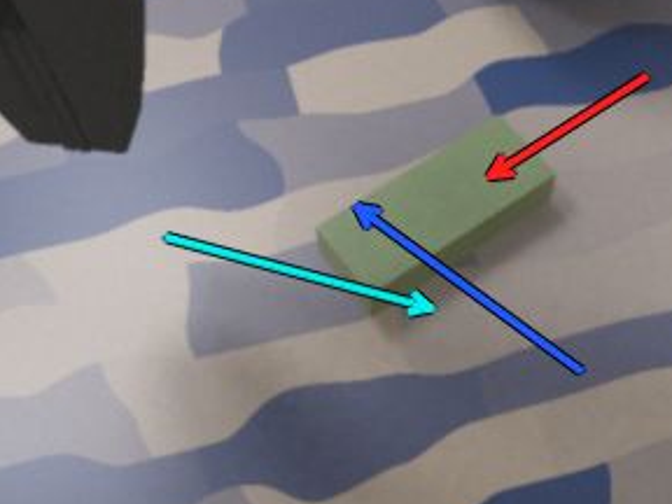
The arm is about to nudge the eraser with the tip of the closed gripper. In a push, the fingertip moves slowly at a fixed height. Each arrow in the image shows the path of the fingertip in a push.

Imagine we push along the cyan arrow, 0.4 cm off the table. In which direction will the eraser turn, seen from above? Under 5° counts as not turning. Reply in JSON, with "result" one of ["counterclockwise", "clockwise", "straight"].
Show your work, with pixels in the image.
The push goes from (167, 237) to (430, 308).
In the image, it goes mostly right.
The center of mass is at (437, 213).
The push's line passes below the center of mass.
Pushing right, below the center of mass, turns it counterclockwise.
Answer: {"result": "counterclockwise"}
